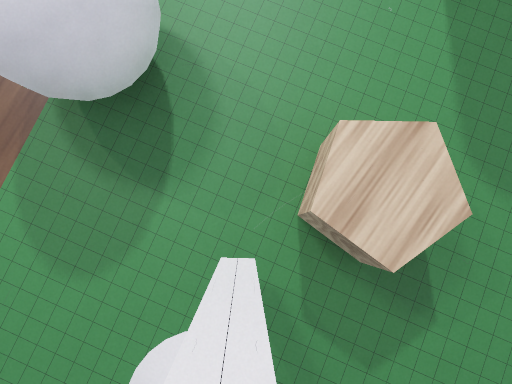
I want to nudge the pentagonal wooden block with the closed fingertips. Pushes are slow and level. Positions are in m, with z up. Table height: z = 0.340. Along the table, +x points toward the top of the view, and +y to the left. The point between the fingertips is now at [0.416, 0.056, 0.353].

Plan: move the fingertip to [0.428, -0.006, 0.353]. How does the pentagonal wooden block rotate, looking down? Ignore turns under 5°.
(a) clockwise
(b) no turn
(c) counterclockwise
c
